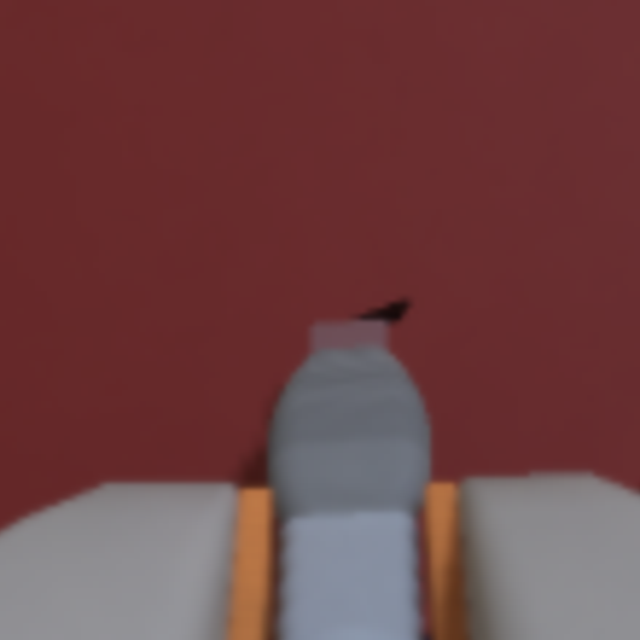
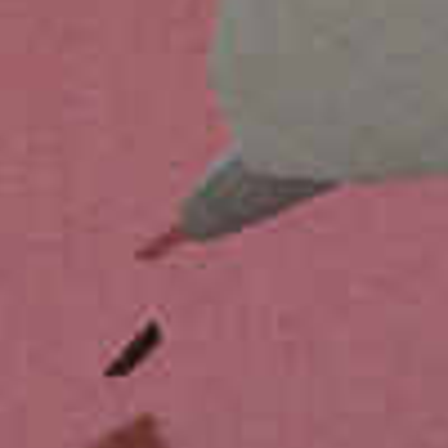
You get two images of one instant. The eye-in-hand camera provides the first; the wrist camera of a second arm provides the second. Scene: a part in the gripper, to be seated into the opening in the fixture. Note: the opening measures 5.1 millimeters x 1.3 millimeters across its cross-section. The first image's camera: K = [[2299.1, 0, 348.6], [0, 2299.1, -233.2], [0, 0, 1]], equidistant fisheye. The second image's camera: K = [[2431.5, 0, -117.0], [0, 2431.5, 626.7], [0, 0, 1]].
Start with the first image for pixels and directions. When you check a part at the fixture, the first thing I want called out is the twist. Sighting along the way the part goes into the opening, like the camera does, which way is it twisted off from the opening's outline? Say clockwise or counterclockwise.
clockwise
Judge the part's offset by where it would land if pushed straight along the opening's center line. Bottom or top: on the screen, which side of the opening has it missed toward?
bottom
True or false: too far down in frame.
True
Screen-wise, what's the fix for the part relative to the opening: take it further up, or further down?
Take it further up on the screen.
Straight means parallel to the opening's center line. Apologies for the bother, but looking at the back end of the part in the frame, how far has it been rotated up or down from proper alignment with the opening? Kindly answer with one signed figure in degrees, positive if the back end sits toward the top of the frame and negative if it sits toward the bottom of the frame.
-29°
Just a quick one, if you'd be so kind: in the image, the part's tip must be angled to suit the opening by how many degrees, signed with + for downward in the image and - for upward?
+29°
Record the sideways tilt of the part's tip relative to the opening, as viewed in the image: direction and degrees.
Left, 9°
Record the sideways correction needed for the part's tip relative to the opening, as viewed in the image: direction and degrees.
Right, 9°
